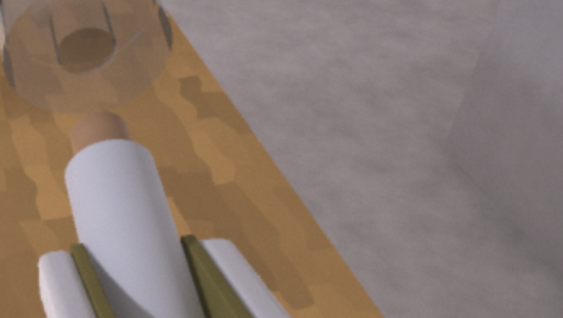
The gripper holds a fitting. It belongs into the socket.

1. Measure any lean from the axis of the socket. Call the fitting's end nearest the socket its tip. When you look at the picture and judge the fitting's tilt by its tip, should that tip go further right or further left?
The tip should go further right.
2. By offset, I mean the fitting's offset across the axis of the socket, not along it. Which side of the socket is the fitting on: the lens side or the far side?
the far side
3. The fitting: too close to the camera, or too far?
Too far
